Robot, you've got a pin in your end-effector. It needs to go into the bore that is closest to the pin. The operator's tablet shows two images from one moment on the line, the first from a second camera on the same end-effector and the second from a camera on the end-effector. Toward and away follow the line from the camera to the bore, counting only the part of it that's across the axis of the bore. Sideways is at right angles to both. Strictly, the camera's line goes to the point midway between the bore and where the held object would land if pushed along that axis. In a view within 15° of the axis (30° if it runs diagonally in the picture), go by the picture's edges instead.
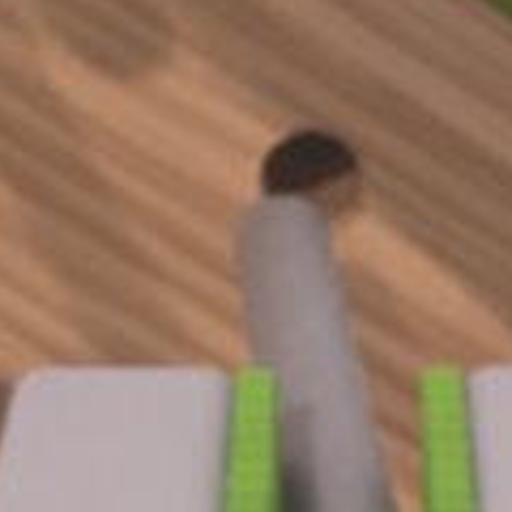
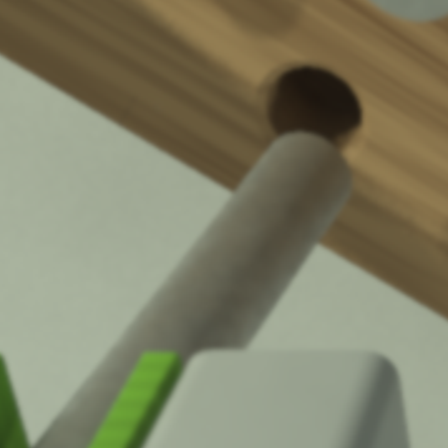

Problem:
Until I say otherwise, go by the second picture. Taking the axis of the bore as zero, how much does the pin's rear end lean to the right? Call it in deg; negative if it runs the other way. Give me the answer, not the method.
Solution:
-3.7
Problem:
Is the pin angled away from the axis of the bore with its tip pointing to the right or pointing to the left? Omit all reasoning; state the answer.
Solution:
Right
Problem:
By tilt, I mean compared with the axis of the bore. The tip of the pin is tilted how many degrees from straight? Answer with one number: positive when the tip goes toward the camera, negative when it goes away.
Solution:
+5.3°
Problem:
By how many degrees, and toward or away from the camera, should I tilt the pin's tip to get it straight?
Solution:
5.3 degrees, away from the camera.
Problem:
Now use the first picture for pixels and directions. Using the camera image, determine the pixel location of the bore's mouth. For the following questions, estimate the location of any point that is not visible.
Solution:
(310, 183)
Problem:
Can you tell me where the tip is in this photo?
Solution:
(280, 240)
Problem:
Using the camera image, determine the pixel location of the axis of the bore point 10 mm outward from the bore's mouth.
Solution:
(309, 240)
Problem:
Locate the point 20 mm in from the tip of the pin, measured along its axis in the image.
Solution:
(305, 361)
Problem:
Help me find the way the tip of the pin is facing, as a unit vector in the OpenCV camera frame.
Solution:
[-0.12, -0.48, 0.87]
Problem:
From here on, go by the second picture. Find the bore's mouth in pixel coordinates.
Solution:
(312, 115)
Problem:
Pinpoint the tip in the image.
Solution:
(308, 173)
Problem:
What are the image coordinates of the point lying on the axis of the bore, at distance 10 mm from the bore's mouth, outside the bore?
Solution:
(284, 163)
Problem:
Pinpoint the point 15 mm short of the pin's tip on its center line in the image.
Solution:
(241, 265)
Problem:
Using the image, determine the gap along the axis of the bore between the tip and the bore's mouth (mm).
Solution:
10.9
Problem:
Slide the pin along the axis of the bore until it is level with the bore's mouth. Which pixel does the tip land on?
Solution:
(337, 120)
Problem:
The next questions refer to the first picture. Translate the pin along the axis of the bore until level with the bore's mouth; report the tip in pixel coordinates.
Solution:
(283, 178)
